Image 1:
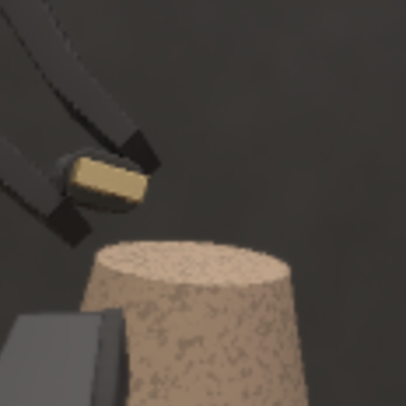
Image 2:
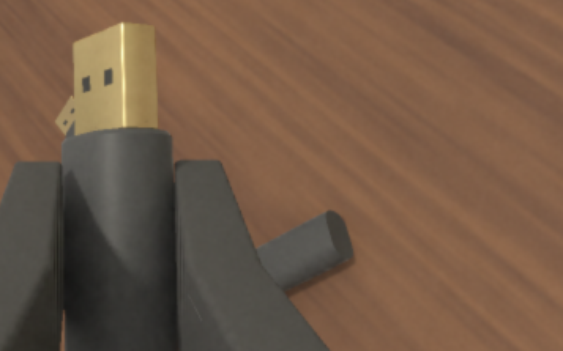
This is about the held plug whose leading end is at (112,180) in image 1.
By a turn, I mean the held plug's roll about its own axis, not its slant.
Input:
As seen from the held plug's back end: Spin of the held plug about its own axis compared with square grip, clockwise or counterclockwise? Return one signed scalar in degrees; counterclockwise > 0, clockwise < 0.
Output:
-30
